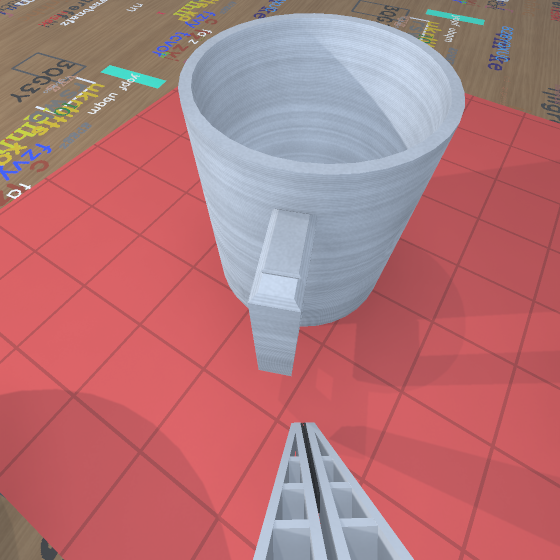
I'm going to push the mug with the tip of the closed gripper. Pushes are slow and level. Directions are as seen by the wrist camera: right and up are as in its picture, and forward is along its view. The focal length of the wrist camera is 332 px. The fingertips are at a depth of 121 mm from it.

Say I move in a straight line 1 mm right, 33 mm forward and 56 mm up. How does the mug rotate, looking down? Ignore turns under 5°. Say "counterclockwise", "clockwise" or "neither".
neither

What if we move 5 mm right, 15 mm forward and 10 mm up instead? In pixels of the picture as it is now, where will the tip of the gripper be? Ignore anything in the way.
(311, 388)

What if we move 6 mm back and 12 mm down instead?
(304, 473)

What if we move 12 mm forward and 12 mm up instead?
(300, 384)
